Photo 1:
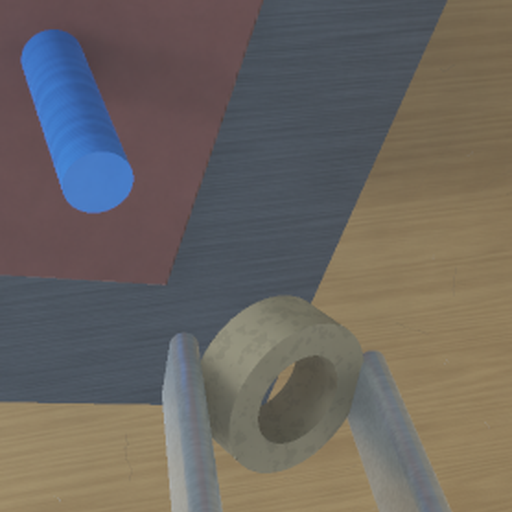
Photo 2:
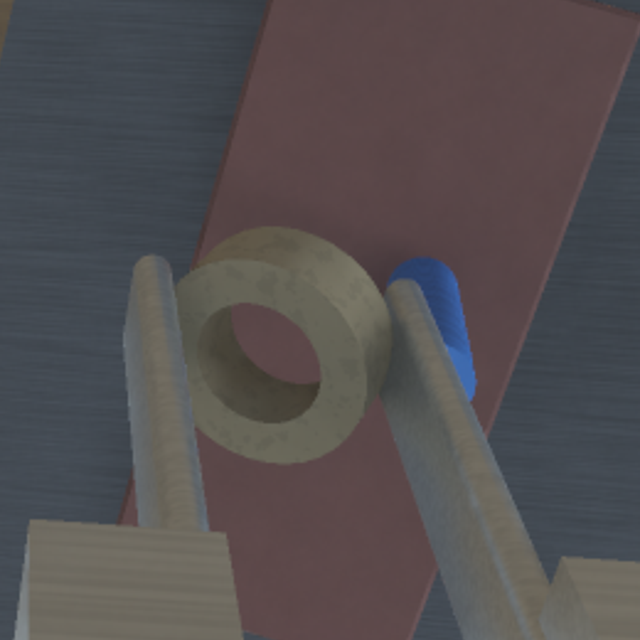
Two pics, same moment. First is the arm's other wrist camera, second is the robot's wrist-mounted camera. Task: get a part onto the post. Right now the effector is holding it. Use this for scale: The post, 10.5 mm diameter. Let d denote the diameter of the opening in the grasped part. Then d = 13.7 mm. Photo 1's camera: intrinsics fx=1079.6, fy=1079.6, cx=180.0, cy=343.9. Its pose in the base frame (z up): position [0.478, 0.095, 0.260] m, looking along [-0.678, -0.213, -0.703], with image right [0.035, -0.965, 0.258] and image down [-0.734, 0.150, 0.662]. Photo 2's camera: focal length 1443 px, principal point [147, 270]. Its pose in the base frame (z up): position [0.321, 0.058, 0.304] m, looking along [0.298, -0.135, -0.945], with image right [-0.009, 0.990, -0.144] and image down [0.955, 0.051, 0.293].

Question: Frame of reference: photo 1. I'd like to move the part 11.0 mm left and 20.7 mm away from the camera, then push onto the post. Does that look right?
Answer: Not yet. That move goes the wrong way. Tilt the part's back end 21° left and 2° away from the camera, pivoting on its leading end. Shift the part 11.0 mm left and 20.7 mm towards the camera. Then guide it straight on.
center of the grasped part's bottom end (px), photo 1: [258, 369]
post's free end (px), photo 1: [97, 182]
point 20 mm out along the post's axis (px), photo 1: [129, 267]
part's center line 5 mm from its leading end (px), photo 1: [280, 386]
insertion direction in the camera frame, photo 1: [-0.26, -0.66, 0.70]
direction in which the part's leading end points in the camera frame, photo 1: [-0.56, -0.46, 0.69]
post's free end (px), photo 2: [433, 382]
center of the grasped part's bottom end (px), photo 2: [290, 326]
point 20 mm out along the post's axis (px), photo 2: [440, 447]
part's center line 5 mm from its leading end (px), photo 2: [272, 347]
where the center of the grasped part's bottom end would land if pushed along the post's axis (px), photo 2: [301, 255]
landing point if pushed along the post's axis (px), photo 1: [206, 253]

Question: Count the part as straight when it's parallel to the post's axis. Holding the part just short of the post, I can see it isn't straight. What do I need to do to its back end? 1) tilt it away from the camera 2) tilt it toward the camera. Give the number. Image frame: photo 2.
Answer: 2

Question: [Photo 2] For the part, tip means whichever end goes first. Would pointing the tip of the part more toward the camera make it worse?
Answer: Yes
